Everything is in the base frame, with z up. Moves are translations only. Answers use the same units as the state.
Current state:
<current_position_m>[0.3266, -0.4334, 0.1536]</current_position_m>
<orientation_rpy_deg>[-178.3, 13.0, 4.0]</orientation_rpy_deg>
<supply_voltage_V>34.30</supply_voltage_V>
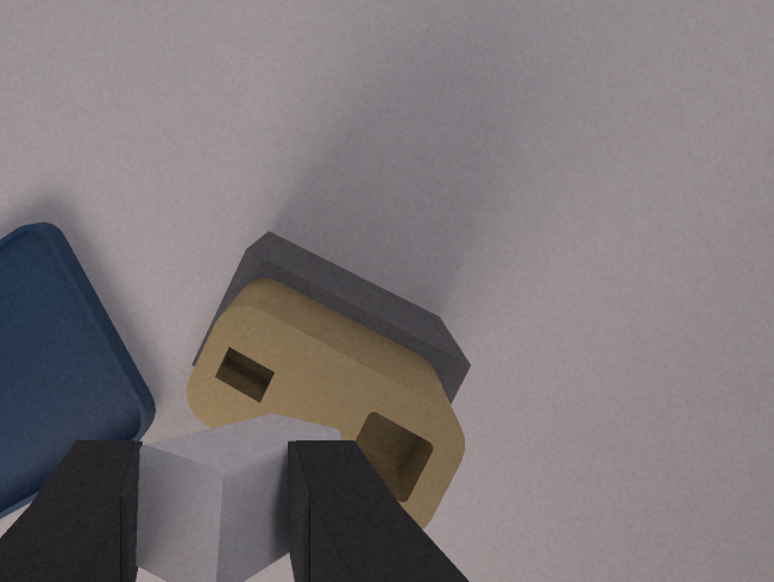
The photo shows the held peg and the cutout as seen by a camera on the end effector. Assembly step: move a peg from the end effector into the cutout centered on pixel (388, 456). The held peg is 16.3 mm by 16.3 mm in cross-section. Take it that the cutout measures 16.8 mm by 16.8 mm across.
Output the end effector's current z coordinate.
0.1536 m

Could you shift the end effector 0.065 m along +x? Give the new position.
[0.3916, -0.4334, 0.1536]
